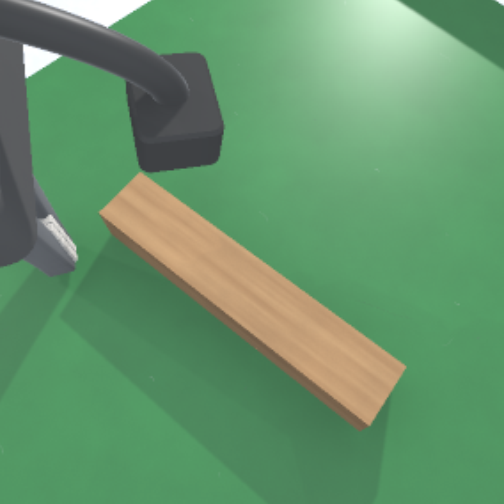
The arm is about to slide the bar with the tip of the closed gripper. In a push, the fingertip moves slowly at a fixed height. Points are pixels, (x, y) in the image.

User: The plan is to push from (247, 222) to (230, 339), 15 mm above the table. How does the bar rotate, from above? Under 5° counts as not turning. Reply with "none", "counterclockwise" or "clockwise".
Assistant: counterclockwise
